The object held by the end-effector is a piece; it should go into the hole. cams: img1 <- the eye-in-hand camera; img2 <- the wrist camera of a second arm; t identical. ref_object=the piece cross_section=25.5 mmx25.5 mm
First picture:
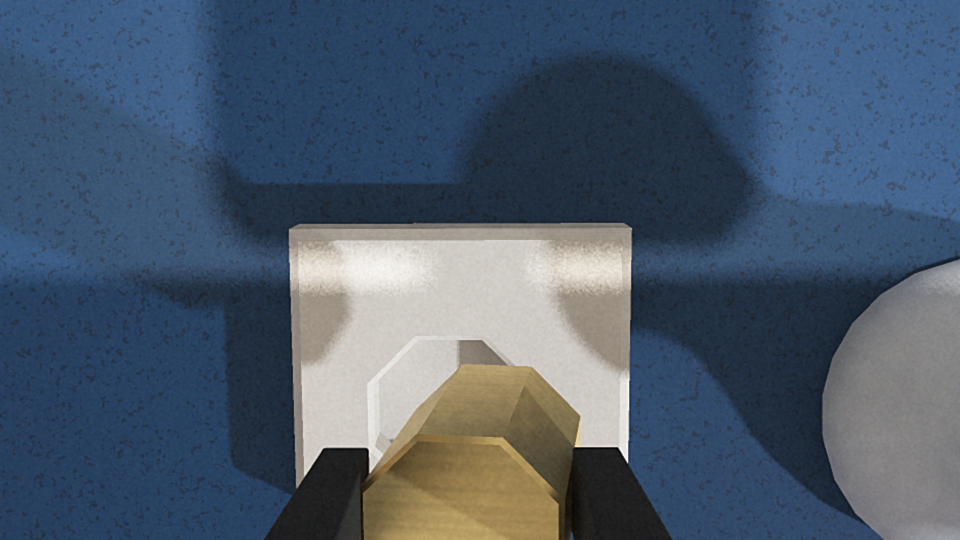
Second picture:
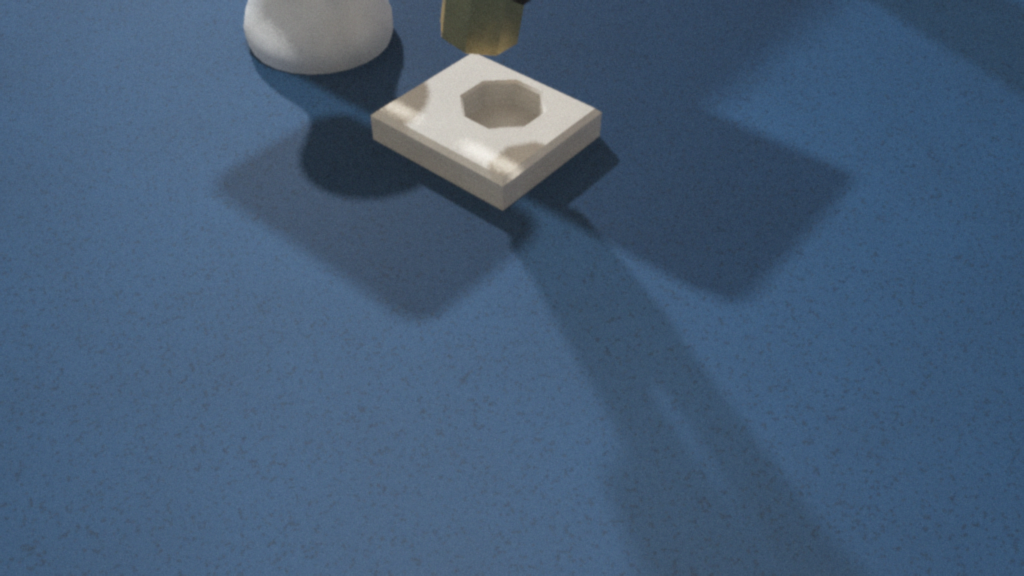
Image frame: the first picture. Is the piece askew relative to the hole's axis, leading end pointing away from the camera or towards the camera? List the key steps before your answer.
Leading end at (498, 443)
30 mm back along its center line: (465, 522)
If it were straight, that would be at (501, 516)
The difference has a component of 8.8 px away from the camera
At about 7.6 px/mm, that's 8.8 / 7.6 = 1.2 mm
Its tail end leans asin(1.2 / 30) = 2° that way, so its leading end points towards the camera
Final answer: Towards
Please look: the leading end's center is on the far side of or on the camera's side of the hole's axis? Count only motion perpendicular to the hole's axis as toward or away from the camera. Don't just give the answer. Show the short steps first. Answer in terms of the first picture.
The first picture: leading end at (498, 443), hole at (450, 416)
The second picture: leading end at (478, 33), hole at (502, 103)
Let g be the gap along the axis, d the offset away from the first picture's camera, and s the offset to the right in the first picture
s ≈ 8.1 mm
In the first picture it looks 3.3 mm out along the axis: 0.28 g + 0.96 d - 0.08 s = 3.3
In the second picture it looks 23.2 mm out along the axis: 0.83 g + 0.42 d + 0.38 s = 23.2
Solving: g = 26.0 mm, d = -3.5 mm
Final answer: Camera's side
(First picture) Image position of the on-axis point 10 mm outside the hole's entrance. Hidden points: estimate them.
(448, 433)
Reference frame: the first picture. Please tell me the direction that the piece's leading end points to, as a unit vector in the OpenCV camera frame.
[0.15, -0.17, 0.97]
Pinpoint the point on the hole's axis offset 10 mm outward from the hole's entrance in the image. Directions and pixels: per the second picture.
(503, 79)
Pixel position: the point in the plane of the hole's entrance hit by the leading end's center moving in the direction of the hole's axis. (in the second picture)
(479, 98)
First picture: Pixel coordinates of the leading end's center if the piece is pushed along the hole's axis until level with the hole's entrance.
(495, 399)
